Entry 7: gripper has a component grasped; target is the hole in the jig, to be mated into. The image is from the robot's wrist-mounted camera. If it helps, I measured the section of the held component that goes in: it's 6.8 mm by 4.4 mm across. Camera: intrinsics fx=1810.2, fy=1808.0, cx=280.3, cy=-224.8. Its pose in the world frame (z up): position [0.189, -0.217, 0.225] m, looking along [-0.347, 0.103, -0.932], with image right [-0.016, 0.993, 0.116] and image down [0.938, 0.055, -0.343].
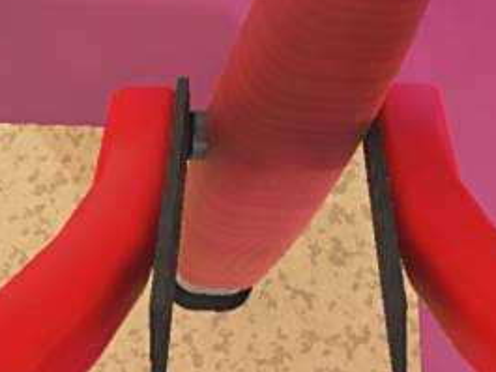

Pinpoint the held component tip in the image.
(210, 271)
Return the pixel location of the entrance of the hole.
(208, 279)
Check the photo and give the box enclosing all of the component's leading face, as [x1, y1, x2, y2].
[172, 246, 247, 296]
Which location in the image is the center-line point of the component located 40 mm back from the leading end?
(309, 70)
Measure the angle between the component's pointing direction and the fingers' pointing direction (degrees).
48.9°
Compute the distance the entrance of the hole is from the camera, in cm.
17.0 cm
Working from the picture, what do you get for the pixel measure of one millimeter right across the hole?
11.1
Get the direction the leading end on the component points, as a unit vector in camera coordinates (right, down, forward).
[-0.21, 0.57, 0.79]
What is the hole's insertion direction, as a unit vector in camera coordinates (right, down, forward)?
[-0.12, 0.53, 0.84]
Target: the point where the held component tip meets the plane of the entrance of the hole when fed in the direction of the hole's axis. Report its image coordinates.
(207, 281)
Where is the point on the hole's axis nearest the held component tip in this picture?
(211, 269)
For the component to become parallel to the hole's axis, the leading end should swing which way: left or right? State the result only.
Right
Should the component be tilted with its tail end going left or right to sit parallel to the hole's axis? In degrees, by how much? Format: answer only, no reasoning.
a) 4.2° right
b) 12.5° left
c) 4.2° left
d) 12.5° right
c
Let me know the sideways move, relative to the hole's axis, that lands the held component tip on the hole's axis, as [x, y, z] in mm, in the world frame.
[-0.2, 0.2, 0.0]
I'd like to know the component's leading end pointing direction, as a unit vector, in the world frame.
[0.27, -0.09, -0.96]
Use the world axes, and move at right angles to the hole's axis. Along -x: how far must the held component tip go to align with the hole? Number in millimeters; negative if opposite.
0.2
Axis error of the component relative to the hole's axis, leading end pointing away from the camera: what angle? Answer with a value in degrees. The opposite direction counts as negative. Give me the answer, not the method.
-5.0
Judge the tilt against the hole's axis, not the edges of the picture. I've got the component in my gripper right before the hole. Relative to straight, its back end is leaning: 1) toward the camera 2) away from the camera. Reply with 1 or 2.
2
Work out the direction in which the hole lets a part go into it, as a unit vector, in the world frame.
[0.20, 0.00, -0.98]
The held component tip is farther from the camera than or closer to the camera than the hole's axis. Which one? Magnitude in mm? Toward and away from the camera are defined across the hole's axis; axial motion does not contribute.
Closer, 0.2 mm
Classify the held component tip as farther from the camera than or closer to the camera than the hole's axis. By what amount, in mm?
Closer, 0.2 mm
